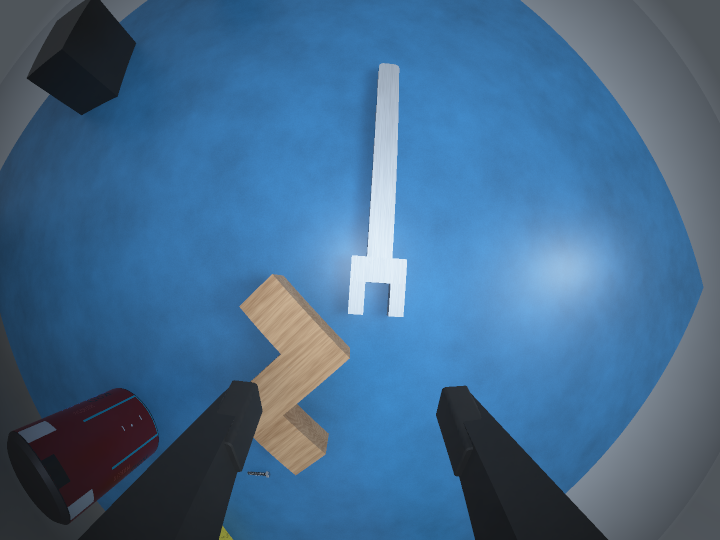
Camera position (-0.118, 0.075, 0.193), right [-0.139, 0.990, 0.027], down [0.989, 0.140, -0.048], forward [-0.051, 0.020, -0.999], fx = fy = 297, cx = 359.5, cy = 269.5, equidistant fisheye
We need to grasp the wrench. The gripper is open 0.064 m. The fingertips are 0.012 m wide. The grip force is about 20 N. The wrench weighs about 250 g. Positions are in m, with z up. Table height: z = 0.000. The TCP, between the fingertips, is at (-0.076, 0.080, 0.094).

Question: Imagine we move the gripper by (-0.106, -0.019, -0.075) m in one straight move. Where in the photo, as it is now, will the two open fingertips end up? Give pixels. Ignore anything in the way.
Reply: (293, 177) and (396, 179)

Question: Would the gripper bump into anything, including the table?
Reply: No

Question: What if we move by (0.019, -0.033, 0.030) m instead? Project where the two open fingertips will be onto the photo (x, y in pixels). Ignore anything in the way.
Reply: (142, 453) and (338, 490)

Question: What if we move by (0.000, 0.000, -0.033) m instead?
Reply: (281, 372) and (418, 375)

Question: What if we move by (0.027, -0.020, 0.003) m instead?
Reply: (209, 448) and (372, 464)

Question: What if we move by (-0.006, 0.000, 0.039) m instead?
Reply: (217, 432) and (485, 437)

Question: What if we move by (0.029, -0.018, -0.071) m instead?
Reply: (262, 393) and (367, 399)

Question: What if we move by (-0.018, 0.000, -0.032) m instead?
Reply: (284, 336) and (426, 339)

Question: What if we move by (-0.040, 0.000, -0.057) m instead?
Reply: (300, 287) and (420, 290)

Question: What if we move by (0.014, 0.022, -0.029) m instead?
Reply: (323, 411) and (458, 408)
